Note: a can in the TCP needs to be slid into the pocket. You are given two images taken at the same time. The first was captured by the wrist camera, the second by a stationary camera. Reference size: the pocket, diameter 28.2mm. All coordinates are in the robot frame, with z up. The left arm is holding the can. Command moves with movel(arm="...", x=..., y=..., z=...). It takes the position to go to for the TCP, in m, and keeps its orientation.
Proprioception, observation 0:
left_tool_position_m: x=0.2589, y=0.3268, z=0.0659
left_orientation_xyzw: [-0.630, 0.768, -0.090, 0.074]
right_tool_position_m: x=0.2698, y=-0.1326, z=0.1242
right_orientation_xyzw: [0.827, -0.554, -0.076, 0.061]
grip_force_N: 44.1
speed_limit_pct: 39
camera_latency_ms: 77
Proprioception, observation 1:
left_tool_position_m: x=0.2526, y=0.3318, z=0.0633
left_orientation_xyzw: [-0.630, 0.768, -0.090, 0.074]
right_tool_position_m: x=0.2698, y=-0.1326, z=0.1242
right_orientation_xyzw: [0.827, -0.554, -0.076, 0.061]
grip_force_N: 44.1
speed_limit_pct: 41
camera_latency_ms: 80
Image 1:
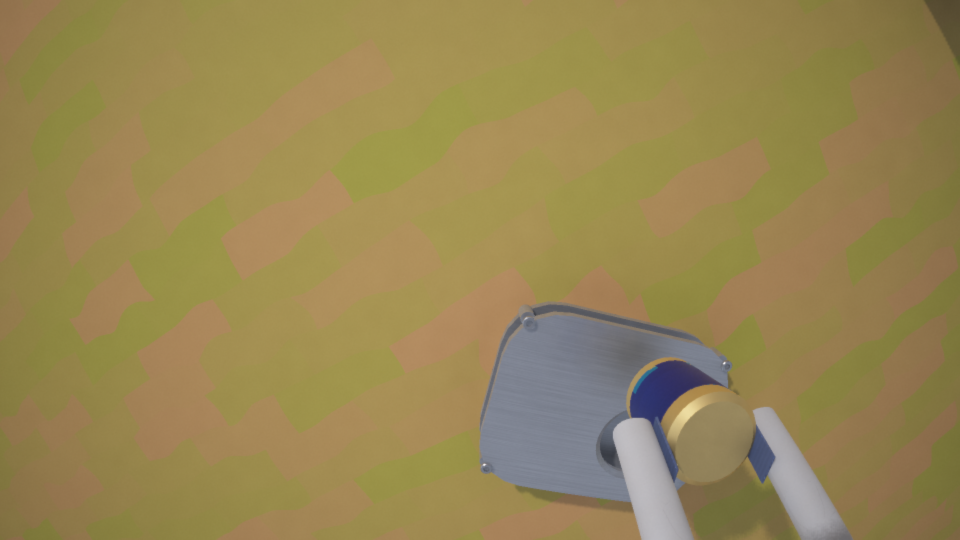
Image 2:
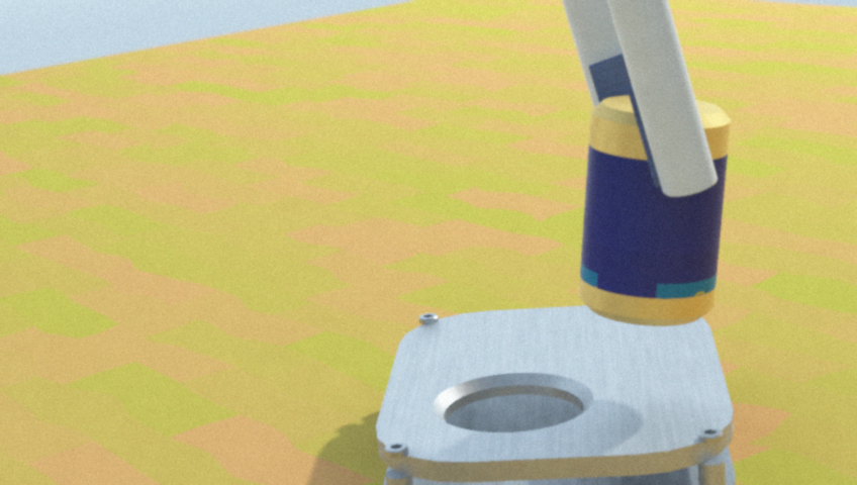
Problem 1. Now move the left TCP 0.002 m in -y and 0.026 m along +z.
movel(arm="left", x=0.2526, y=0.3298, z=0.0893)
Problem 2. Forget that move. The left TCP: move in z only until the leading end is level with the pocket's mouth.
movel(arm="left", x=0.2526, y=0.3318, z=0.0472)
